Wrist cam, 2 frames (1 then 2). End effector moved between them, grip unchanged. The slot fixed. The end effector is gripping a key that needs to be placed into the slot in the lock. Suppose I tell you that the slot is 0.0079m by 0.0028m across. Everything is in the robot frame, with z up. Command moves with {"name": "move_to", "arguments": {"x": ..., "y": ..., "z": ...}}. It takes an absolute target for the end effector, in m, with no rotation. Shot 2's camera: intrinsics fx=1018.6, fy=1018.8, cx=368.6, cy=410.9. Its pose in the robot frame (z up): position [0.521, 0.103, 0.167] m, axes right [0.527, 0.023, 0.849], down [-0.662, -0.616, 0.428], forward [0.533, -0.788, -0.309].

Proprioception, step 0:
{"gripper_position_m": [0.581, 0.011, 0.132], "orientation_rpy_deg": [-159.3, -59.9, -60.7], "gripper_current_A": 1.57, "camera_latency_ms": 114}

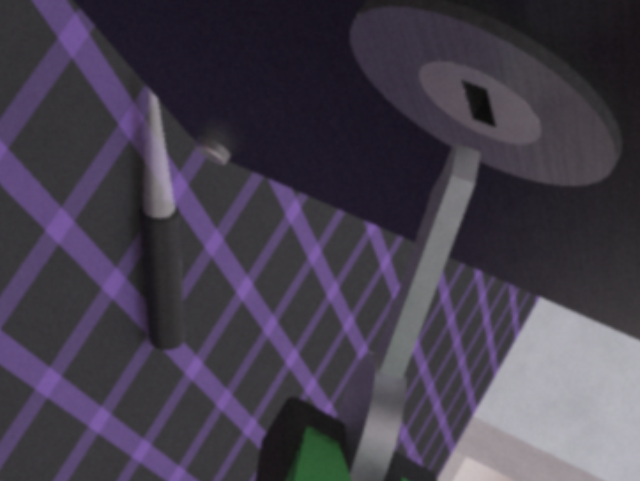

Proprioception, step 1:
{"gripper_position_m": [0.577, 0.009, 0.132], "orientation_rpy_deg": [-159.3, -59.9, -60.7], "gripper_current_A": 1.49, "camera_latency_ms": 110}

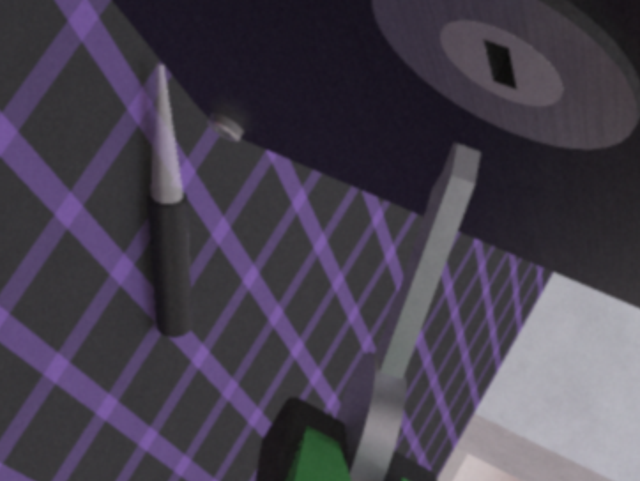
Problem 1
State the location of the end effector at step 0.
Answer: [0.581, 0.011, 0.132]
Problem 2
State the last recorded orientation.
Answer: [-159.3, -59.9, -60.7]
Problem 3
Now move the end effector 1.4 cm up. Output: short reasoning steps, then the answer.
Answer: Now at [0.577, 0.009, 0.132]
Move by [0.000, 0.000, 0.014]
x: 0.577 + 0.000 = 0.577
y: 0.009 + 0.000 = 0.009
z: 0.132 + 0.014 = 0.146
Answer: {"name": "move_to", "arguments": {"x": 0.577, "y": 0.009, "z": 0.146}}
